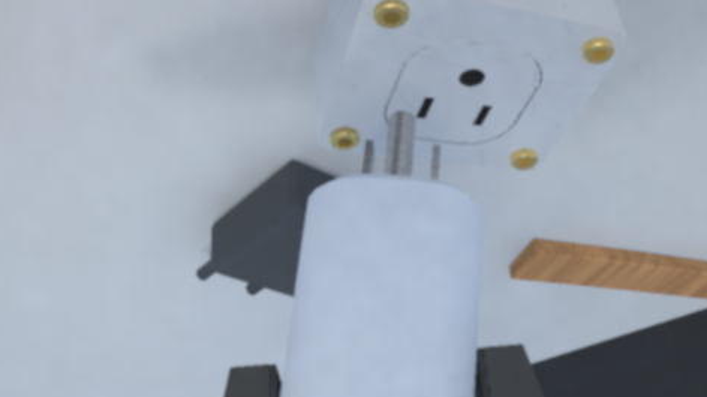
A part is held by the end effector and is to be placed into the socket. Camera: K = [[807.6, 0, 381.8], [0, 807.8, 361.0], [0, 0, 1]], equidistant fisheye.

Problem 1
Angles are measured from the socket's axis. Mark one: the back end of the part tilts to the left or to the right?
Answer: left

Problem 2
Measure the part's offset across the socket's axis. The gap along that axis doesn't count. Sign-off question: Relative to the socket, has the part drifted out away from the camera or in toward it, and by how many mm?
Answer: In toward the camera, 8.1 mm

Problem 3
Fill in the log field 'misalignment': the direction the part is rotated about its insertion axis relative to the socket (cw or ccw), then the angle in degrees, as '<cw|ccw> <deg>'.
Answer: ccw 16

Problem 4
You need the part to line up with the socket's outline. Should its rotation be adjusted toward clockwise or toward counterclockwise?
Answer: It should be adjusted toward clockwise.

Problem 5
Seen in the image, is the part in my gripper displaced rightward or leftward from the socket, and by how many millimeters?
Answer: Leftward, 12.4 mm

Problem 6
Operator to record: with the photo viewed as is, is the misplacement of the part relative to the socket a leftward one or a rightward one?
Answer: Leftward

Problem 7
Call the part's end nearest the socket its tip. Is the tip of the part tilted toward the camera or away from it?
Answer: toward
